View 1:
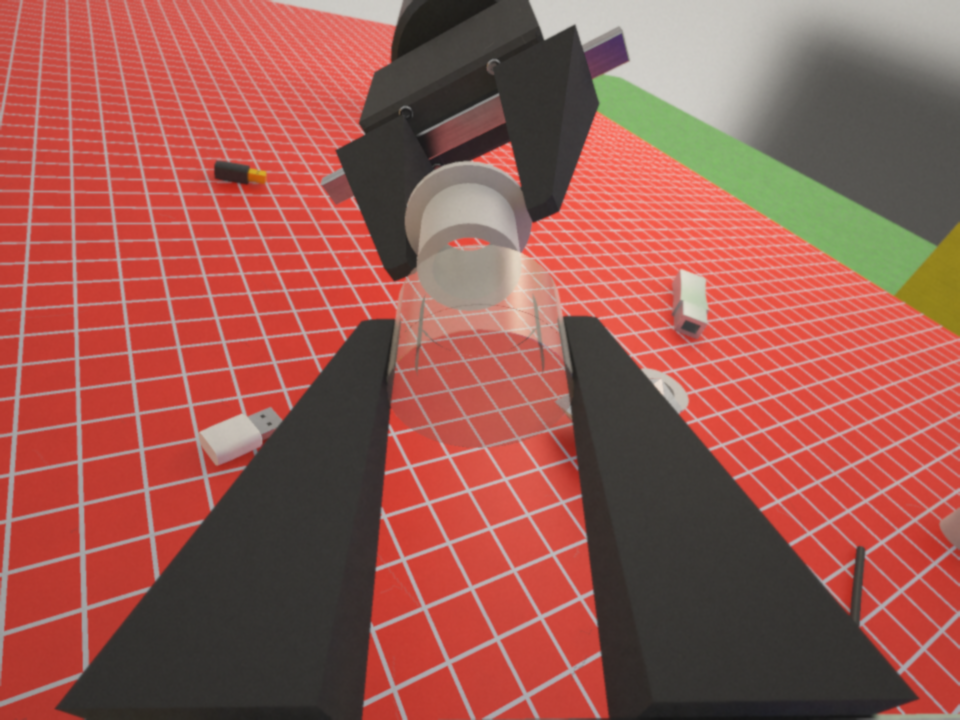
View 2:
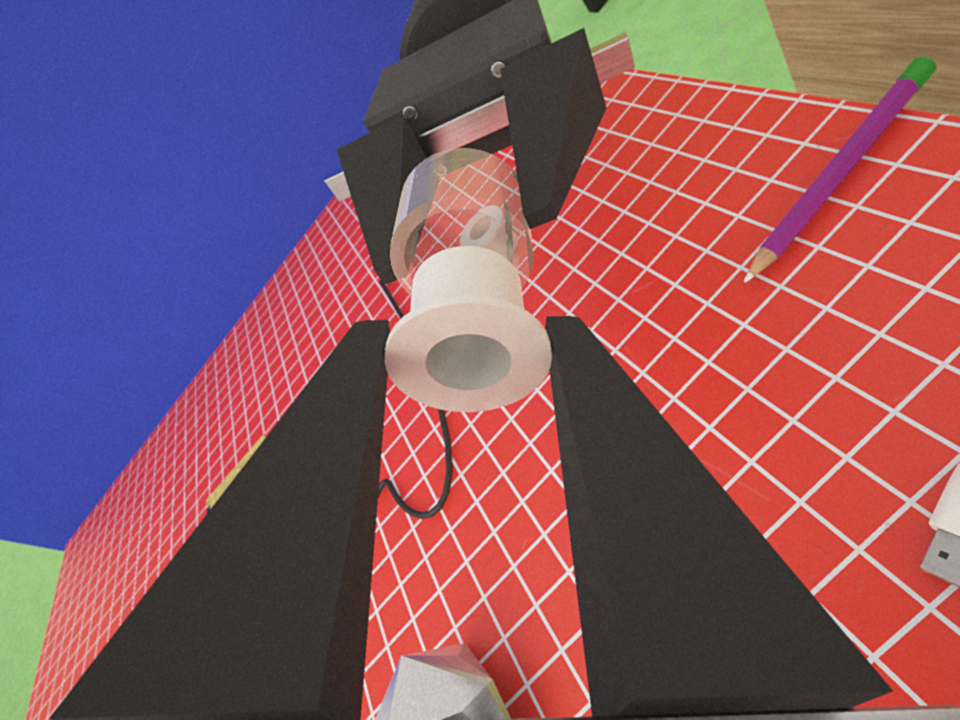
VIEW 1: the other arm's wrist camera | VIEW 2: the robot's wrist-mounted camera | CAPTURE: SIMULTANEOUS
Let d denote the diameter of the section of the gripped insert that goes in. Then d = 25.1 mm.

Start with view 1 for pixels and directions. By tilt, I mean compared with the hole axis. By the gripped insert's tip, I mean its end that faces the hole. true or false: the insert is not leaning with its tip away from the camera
true
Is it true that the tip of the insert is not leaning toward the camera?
No
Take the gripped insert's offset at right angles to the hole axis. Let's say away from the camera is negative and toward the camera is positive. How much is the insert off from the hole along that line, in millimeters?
+0.8 mm
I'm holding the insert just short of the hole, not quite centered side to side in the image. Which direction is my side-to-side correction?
Rightward.
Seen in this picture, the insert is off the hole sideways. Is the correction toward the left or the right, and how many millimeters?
Toward the right, 2.2 mm
